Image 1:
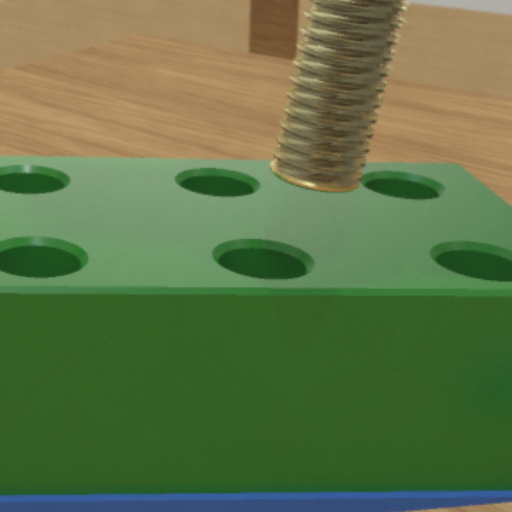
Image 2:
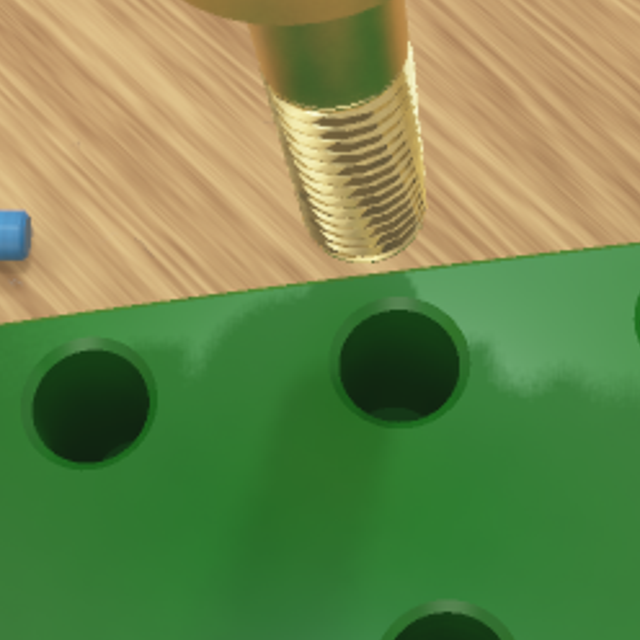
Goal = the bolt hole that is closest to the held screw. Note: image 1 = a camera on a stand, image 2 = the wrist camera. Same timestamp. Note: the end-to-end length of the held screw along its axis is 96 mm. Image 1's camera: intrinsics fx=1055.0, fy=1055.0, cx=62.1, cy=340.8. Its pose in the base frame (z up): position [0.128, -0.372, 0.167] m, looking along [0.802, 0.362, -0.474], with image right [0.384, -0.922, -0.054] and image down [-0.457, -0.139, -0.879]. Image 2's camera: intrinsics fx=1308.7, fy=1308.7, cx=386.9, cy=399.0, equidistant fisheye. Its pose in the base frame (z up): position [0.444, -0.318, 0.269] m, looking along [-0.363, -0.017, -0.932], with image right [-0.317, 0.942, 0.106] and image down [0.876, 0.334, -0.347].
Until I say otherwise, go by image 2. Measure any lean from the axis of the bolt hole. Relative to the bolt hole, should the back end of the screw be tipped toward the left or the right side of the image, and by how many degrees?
Toward the right side, 5 degrees

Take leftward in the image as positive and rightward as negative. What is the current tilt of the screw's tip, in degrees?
-5°

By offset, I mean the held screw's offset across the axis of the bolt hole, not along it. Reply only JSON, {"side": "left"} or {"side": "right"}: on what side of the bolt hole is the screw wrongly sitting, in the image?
{"side": "left"}

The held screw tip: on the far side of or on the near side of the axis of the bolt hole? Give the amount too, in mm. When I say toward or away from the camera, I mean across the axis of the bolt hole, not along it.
15 mm to the far side

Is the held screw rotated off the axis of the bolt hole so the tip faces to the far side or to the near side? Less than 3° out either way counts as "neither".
neither

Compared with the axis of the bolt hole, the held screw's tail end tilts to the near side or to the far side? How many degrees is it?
0°
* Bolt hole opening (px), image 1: (263, 258)
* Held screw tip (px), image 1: (313, 177)
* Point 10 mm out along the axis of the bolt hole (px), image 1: (268, 218)
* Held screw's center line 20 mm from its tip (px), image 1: (337, 84)
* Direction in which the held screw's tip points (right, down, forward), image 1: [-0.13, 0.88, 0.47]
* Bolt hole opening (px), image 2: (399, 361)
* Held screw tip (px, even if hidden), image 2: (365, 209)
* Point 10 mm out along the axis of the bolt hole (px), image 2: (400, 339)
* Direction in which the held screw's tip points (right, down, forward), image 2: [0.08, 0.33, 0.94]
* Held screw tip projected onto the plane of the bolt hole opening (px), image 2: (365, 279)
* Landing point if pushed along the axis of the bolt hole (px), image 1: (296, 287)

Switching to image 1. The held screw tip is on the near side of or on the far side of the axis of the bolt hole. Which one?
Near side

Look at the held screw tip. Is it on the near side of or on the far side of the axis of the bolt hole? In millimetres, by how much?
14 mm to the near side
